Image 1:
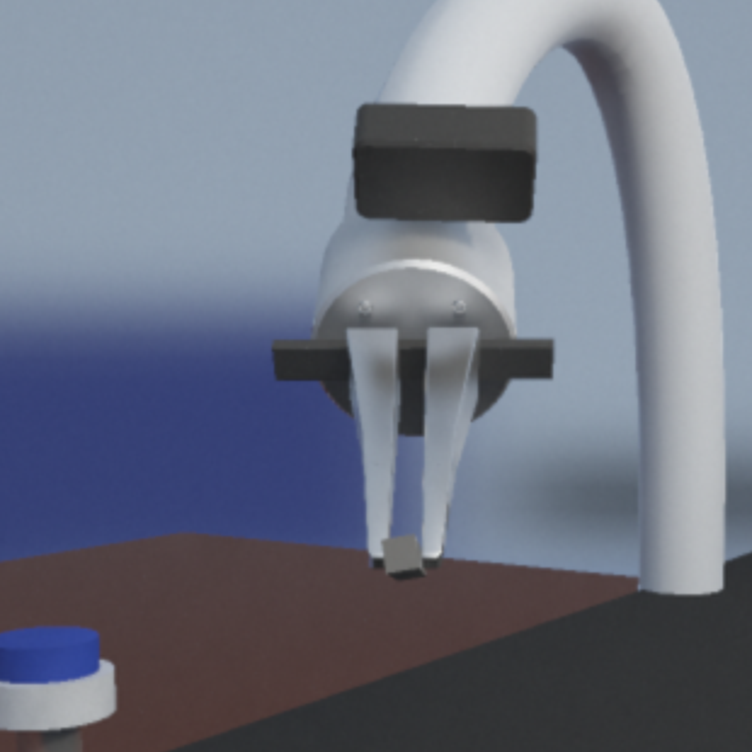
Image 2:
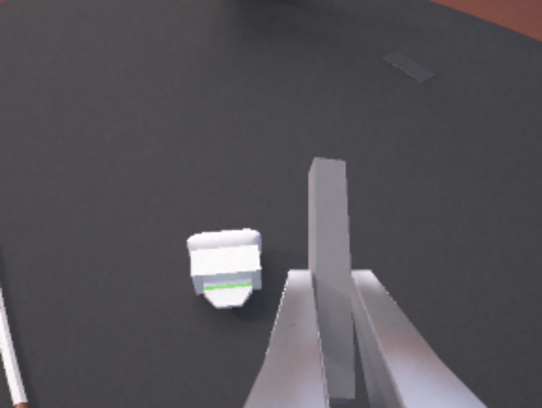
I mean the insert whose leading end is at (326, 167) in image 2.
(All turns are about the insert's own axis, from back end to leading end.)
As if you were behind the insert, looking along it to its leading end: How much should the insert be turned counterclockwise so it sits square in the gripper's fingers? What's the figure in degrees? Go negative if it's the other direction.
+10
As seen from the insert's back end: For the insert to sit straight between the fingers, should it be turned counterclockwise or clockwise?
Counterclockwise
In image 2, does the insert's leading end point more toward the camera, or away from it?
Away
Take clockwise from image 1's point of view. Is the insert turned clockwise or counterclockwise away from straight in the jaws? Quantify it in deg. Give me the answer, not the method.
10° counterclockwise
